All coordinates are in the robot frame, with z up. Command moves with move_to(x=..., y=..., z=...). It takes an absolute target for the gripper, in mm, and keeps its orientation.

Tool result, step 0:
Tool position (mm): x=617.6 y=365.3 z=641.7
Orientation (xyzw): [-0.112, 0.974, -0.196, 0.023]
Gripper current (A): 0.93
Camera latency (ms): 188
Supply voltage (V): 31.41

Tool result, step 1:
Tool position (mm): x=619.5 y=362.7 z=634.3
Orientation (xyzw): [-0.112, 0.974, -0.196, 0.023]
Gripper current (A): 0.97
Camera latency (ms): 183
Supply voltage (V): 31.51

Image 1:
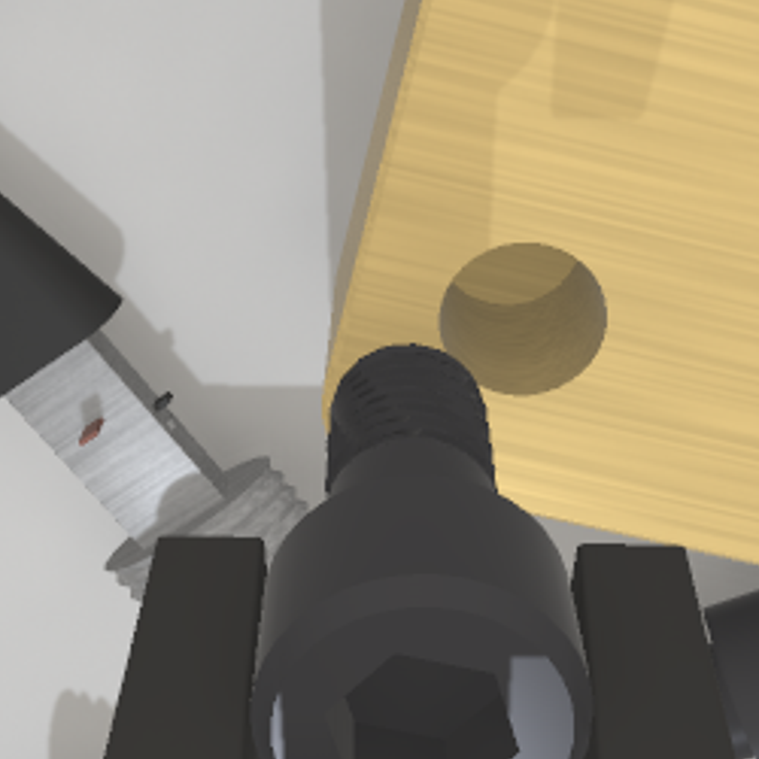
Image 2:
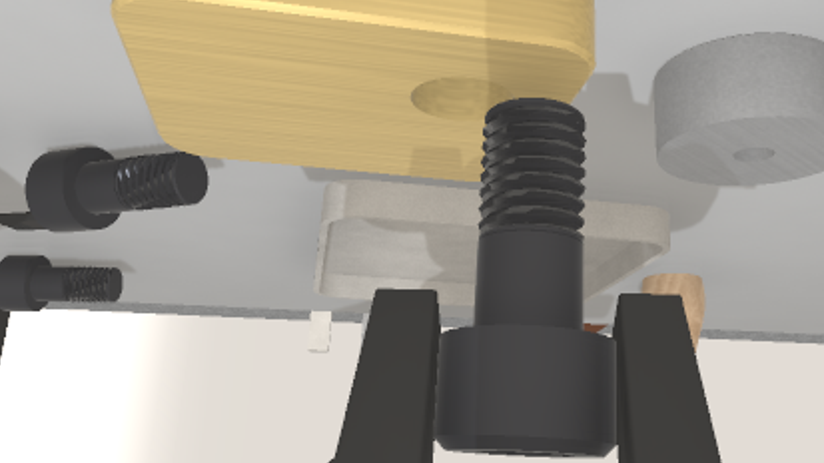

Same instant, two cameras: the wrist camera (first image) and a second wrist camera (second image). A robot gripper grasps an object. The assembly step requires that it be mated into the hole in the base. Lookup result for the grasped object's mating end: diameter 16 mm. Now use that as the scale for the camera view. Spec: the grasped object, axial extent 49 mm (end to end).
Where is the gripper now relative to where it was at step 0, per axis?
x=1.9 y=-2.6 z=-7.4
